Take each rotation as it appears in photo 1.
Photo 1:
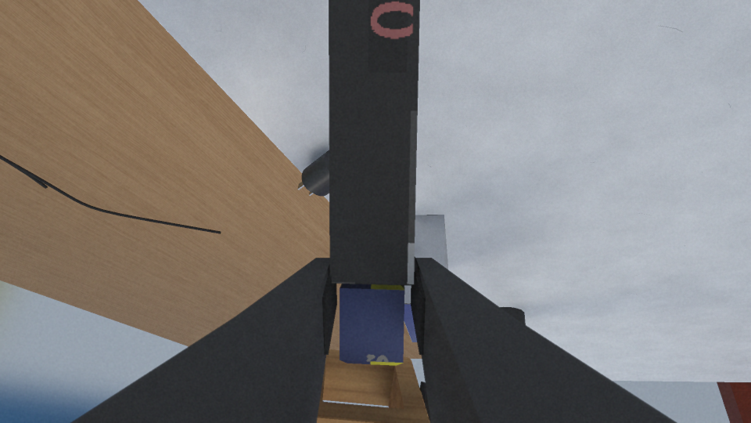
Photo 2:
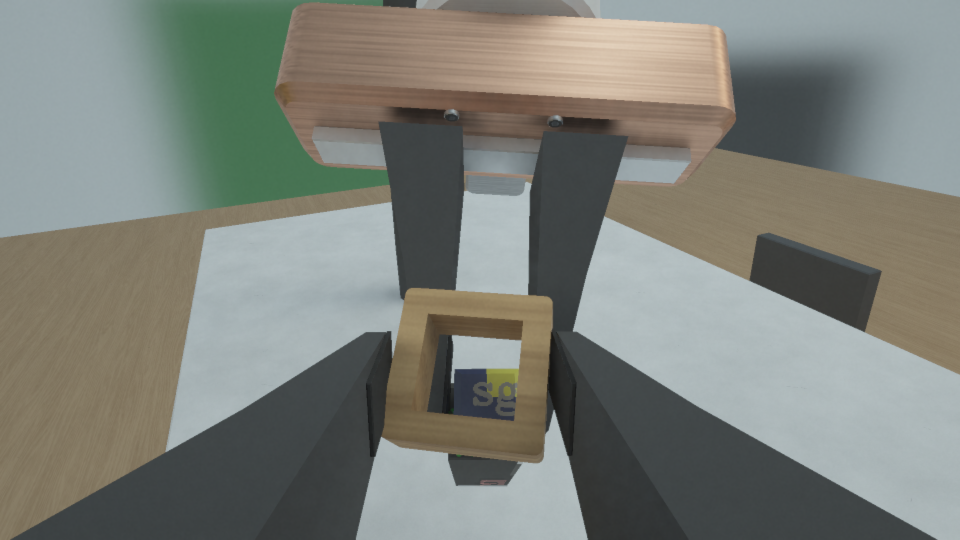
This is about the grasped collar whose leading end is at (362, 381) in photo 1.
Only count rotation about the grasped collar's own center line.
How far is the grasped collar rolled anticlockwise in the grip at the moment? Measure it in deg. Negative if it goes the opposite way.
8
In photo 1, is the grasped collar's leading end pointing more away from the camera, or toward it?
Toward
